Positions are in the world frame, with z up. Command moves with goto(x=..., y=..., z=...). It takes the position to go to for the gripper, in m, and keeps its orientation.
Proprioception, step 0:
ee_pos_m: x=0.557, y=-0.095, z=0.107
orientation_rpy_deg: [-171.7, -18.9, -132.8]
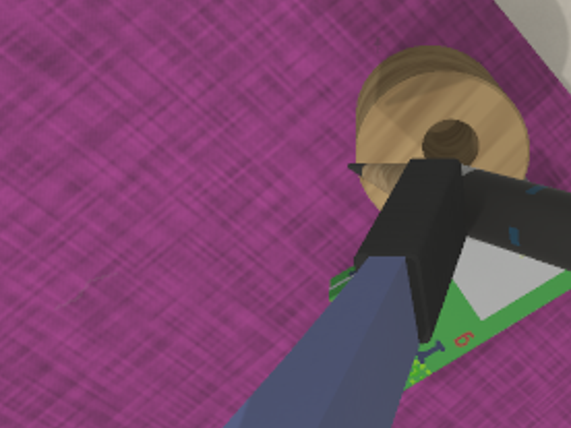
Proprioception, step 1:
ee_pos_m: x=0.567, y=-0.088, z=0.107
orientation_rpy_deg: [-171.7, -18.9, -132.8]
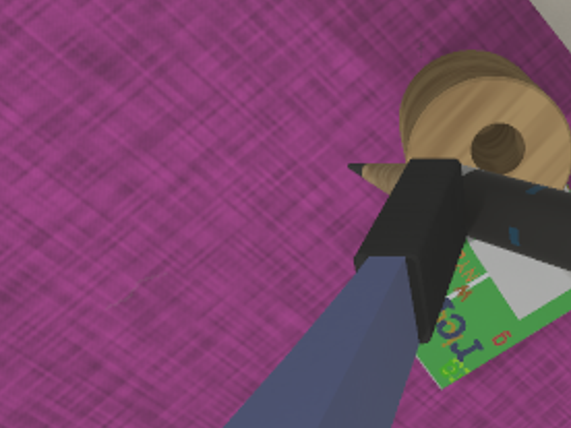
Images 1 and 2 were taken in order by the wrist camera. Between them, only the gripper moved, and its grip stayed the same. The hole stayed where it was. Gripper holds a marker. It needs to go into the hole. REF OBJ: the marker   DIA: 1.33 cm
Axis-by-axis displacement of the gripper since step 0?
x=0.010, y=0.007, z=0.000
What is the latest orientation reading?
[-171.7, -18.9, -132.8]
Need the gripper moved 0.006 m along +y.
goto(x=0.567, y=-0.082, z=0.107)
